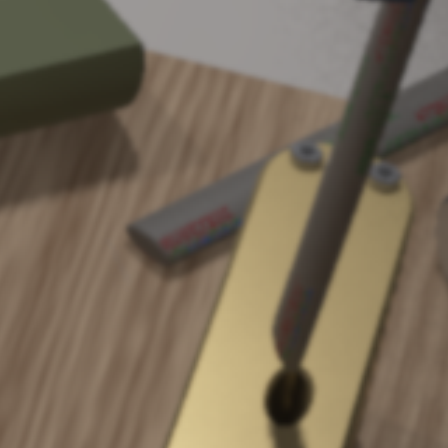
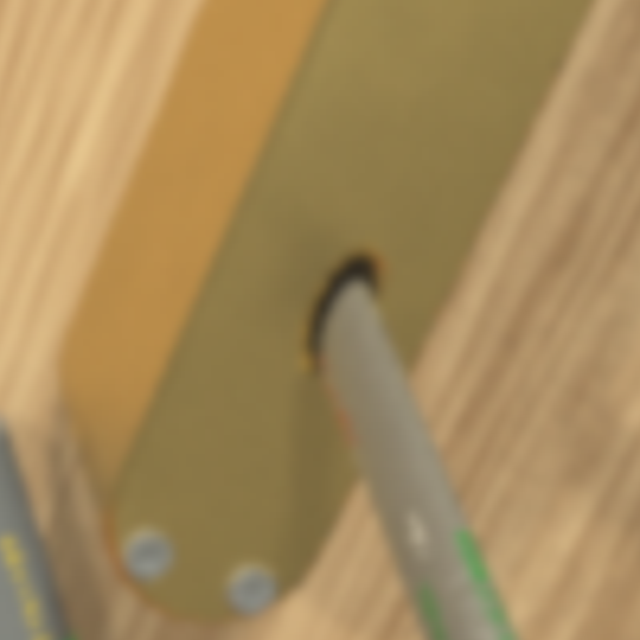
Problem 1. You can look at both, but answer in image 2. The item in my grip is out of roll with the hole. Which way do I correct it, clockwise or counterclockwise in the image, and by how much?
Clockwise, by 18.2°.
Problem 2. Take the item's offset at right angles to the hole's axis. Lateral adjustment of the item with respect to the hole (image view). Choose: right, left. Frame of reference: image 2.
Right
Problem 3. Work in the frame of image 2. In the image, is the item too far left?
Yes
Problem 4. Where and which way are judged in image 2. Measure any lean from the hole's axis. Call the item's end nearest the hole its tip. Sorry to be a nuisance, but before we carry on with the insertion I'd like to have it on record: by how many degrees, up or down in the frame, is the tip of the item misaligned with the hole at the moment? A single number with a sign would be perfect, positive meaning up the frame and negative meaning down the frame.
+9.8°
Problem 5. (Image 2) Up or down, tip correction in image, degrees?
Down 9.8°
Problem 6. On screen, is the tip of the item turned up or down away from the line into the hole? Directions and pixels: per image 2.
up
